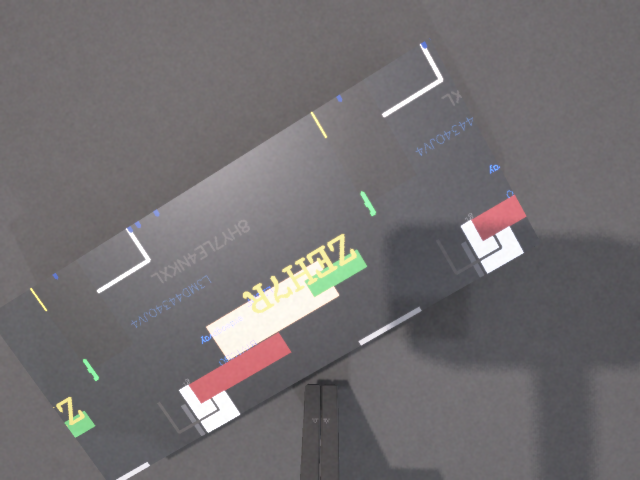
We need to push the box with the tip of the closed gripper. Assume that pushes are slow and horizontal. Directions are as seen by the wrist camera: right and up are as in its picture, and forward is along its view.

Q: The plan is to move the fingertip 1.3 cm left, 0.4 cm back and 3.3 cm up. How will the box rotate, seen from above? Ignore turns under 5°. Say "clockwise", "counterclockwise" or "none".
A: none

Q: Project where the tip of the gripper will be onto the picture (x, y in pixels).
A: (277, 290)

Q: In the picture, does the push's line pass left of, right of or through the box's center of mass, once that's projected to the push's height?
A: Through it
